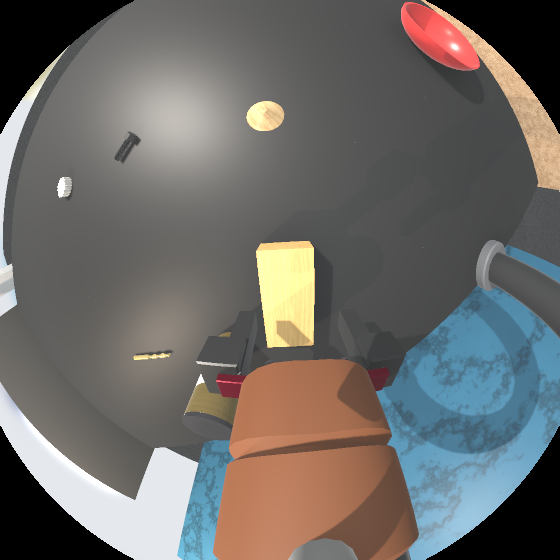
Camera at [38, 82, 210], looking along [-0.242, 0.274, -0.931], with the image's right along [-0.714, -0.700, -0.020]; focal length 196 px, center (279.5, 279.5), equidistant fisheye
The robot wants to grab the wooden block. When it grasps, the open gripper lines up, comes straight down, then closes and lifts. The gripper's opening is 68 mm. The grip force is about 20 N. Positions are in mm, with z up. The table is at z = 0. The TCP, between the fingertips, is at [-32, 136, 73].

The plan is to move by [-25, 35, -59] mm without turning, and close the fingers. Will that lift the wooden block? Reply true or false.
true

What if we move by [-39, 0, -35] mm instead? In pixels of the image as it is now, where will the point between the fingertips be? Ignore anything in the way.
[321, 322]

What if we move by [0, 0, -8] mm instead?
[297, 313]
